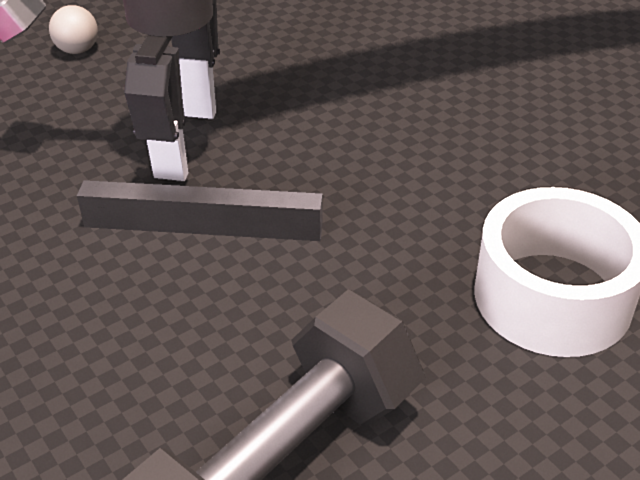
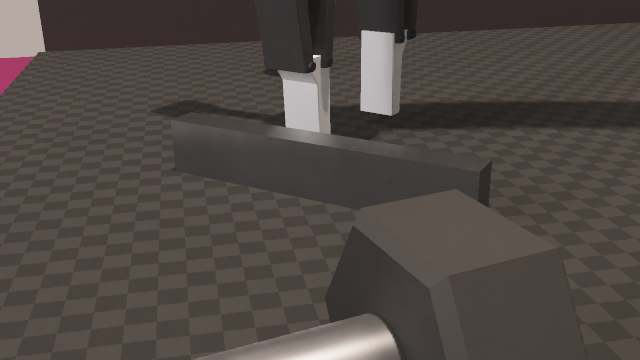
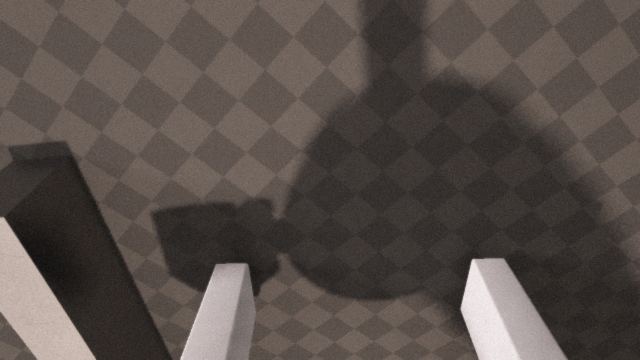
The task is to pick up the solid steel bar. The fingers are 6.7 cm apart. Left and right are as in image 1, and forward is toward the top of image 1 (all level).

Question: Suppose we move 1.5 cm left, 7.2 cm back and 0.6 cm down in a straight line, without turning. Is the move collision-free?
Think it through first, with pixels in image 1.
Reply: Path of the gripper's tip: [186, 143] to [154, 213]
Height above the table: 0.7 cm to 0.1 cm
After 2.8 cm, a finger hits the solid steel bar at [165, 184].
Answer: No.
